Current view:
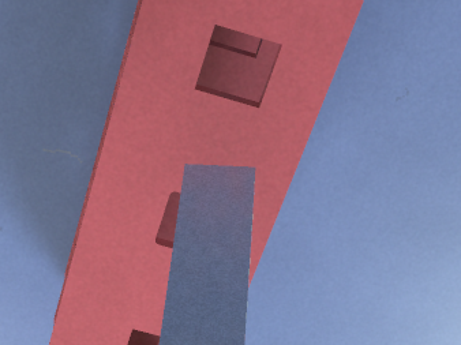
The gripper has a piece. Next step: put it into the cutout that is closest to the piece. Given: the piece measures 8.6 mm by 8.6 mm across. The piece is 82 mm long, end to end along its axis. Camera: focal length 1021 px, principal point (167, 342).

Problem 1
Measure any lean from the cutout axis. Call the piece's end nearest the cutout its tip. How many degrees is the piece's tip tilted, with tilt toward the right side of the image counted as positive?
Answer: 3°

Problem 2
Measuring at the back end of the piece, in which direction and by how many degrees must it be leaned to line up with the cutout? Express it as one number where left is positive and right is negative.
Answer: -3°

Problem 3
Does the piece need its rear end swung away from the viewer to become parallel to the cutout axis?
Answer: no

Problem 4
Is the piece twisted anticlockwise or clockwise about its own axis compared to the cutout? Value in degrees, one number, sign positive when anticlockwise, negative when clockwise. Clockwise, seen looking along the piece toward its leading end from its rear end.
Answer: +16

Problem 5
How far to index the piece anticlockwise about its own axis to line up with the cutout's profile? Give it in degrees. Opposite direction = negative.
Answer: -16

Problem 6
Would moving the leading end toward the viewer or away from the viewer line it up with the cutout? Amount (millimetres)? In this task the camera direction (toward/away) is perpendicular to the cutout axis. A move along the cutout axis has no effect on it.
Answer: 7.2 mm toward

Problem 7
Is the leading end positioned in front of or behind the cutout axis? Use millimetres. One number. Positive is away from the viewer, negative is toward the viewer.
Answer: +7.2
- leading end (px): (219, 193)
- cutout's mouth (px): (237, 67)
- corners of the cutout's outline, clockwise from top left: (215, 24), (282, 44), (259, 108), (194, 89)
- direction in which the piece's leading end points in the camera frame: [0.10, -0.72, 0.69]
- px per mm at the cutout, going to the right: 7.2
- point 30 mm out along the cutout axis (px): (240, 164)
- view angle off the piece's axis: 38 degrees
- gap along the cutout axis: 23.4 mm
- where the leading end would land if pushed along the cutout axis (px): (220, 116)
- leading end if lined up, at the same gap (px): (239, 139)
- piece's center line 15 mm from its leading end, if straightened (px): (218, 256)
